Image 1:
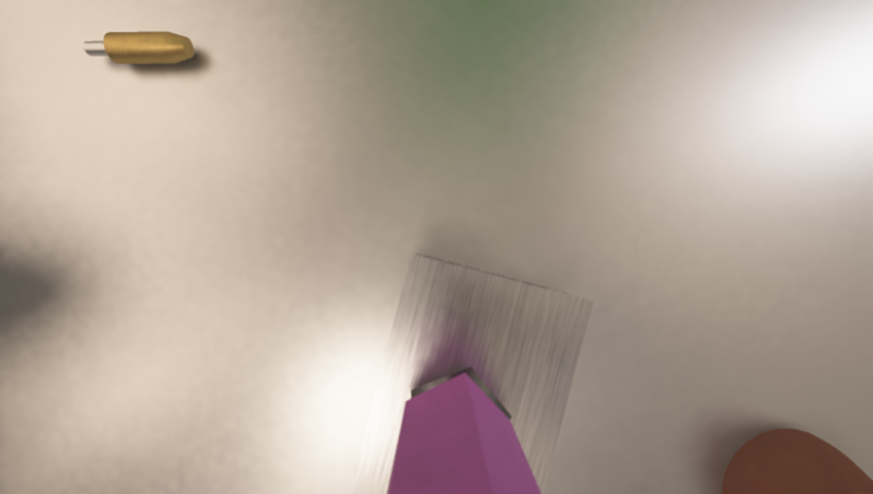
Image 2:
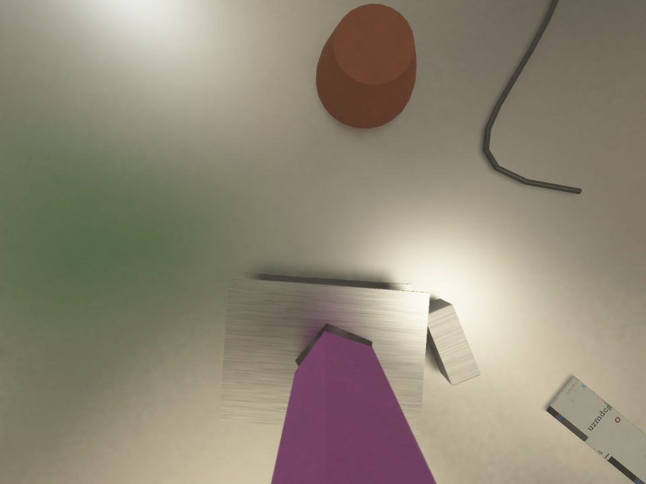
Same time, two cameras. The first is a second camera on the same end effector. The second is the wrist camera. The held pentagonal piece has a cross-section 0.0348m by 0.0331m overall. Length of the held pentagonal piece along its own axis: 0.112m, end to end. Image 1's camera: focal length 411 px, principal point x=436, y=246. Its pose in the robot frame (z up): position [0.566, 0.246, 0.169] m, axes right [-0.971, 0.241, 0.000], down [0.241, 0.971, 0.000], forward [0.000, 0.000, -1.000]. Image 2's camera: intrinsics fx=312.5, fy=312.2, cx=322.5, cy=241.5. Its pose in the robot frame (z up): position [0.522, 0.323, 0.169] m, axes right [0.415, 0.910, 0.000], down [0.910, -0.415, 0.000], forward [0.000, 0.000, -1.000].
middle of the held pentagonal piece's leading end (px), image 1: x=454, y=427
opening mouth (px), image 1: x=457, y=420
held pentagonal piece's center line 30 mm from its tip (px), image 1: x=459, y=479
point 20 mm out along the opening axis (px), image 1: x=460, y=448
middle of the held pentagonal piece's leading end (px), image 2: x=337, y=371
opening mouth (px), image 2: x=336, y=363
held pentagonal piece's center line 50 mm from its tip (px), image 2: x=346, y=449
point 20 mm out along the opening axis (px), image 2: x=339, y=383
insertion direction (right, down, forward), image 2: [0.00, 0.00, 1.00]
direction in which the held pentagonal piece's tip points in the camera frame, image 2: [0.00, 0.00, 1.00]
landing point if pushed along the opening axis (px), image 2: x=337, y=366
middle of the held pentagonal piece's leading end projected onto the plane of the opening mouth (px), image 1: x=453, y=419
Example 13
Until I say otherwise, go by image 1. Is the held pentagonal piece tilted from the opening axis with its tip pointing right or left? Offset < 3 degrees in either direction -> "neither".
neither
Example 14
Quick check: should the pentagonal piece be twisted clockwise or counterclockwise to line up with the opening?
clockwise
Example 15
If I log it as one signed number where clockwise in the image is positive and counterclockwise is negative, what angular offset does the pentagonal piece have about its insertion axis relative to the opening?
-4°
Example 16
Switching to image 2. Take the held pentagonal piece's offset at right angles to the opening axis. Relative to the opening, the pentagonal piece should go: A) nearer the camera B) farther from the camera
A
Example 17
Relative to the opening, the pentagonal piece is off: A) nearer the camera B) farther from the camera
B
